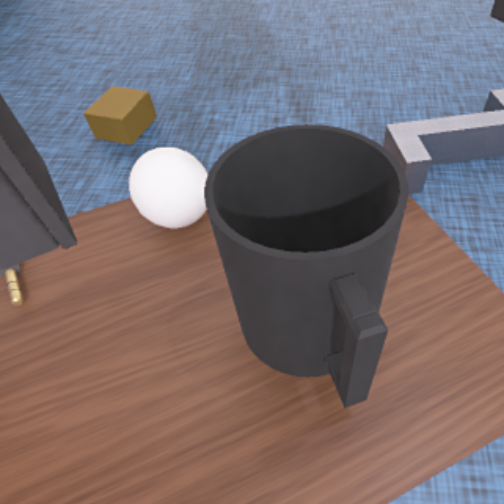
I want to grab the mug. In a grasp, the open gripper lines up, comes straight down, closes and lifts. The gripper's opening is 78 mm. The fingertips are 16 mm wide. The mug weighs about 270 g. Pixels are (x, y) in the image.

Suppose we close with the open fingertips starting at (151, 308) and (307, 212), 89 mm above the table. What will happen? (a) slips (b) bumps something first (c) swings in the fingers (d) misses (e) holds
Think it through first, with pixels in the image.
Way in: clear.
The fingers overlap it by 15 mm from their tips.
Width at the pads: 4 mm
Once gripped, the pads press on it head-on.
Weight: about 270 g
Center of mass: (311, 278), 39 mm horizontally from the middle of where it's gripped
The pads can hold that.
Answer: e
